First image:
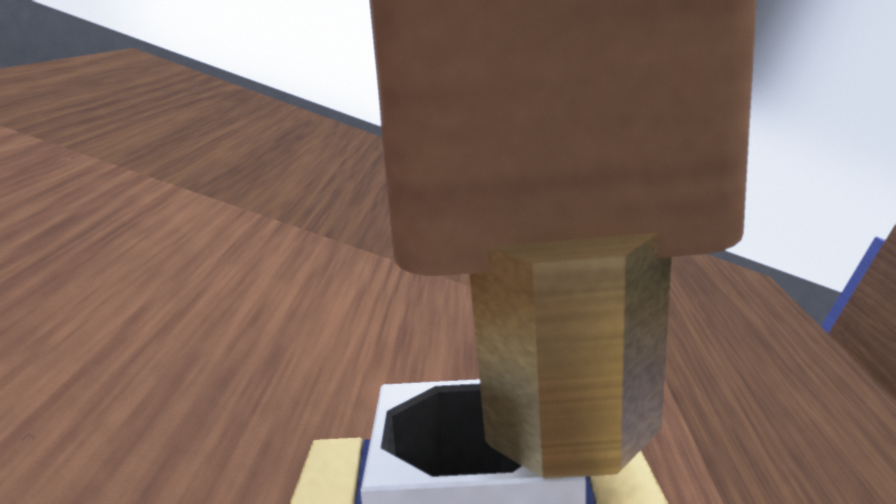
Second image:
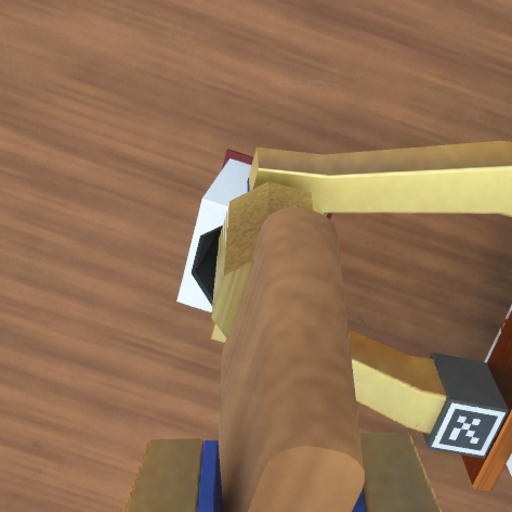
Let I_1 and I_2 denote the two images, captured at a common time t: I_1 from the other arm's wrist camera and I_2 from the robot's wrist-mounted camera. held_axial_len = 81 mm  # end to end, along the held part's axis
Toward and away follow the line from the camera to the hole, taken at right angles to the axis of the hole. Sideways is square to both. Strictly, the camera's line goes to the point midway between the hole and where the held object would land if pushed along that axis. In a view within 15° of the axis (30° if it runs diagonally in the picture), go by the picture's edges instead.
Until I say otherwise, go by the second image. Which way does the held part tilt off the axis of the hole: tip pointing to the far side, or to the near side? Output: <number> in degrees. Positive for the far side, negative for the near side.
-1

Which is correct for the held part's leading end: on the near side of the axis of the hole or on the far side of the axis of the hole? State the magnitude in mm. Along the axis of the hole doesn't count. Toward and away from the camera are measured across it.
13.5 mm to the near side

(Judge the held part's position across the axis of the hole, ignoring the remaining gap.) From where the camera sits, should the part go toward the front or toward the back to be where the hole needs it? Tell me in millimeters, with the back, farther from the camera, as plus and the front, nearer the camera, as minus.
+13.5 mm
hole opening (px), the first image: [469, 424]
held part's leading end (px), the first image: [568, 417]
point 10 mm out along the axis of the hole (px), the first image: [465, 358]
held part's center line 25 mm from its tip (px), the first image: [564, 252]
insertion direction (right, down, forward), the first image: [0.06, 0.96, 0.29]
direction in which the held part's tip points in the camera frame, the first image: [0.10, 0.88, 0.47]
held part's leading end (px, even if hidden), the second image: [274, 229]
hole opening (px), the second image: [246, 271]
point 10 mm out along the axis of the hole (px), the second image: [236, 291]
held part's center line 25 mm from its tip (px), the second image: [276, 294]
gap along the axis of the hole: 2.4 mm
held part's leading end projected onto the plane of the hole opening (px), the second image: [276, 225]
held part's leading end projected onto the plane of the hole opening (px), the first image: [568, 433]

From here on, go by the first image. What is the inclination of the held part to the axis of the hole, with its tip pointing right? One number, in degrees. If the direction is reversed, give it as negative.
1
